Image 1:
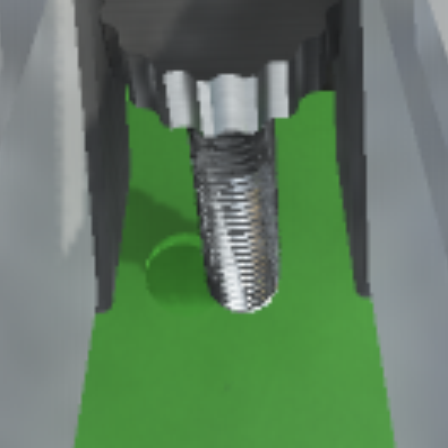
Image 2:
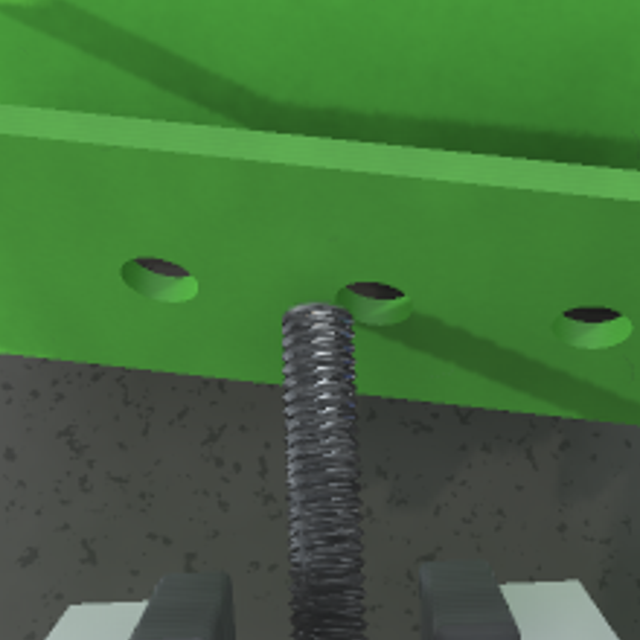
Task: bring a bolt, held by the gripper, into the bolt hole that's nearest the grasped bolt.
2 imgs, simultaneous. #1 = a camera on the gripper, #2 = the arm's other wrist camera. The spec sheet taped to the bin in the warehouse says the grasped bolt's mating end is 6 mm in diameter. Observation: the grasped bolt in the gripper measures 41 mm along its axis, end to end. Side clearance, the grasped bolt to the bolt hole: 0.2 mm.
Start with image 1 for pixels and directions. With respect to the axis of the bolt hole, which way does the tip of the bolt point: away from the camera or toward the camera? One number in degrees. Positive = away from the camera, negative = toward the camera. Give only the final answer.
-2

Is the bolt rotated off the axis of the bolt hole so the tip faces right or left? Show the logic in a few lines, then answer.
Tip at (243, 277)
30 mm back along its center line: (227, 74)
If it were straight, that would be at (310, 122)
The difference has a component of 95.7 px left
At about 15.99 px/mm, that's 95.7 / 15.99 = 6.0 mm
Its back end leans asin(6.0 / 30) = 12° that way, so its tip points right
Answer: right
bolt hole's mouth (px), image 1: (186, 273)
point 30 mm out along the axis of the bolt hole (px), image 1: (236, 121)
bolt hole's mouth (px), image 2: (373, 304)
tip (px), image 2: (317, 315)
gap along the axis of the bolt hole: 2.3 mm
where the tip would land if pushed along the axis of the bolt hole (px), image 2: (321, 291)
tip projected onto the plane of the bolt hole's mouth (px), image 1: (239, 286)
